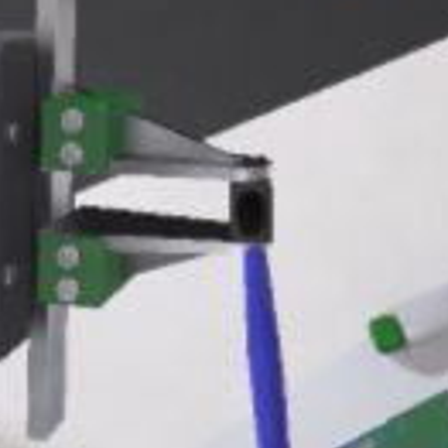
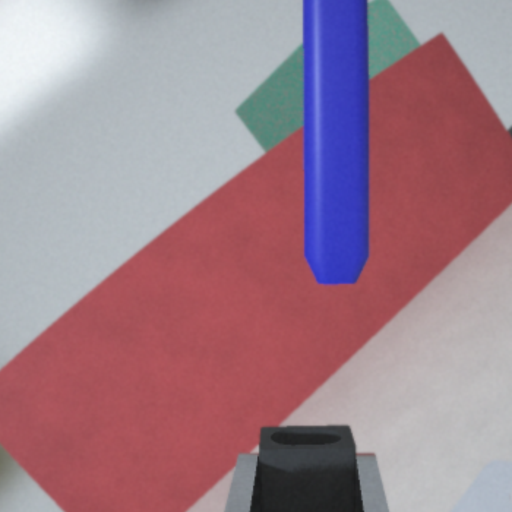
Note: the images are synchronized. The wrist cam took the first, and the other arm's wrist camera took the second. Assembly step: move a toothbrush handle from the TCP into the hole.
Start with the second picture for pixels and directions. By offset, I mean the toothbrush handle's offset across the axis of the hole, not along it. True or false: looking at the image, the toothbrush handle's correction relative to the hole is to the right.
False

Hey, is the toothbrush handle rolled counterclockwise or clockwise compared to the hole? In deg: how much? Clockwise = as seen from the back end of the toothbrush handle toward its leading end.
counterclockwise, 5.4°

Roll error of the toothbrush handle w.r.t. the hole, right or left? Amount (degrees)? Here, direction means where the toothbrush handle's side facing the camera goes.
right, 5.4°
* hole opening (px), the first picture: [251, 213]
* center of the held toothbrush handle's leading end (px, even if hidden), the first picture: [255, 262]
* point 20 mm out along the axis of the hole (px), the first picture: [253, 236]
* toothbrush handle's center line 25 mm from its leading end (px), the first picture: [259, 302]
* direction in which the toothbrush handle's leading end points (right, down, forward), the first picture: [0.02, -0.01, 1.00]
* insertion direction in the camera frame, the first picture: [0.01, -0.01, 1.00]
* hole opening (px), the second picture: [306, 436]
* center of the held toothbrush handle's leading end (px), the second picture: [337, 282]
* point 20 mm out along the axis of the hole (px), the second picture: [305, 309]
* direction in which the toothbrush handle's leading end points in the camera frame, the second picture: [0.01, 0.97, 0.22]
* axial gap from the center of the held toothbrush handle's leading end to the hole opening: 23.8 mm
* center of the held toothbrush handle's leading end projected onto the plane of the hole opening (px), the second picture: [336, 435]
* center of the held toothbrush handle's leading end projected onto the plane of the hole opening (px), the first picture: [252, 233]
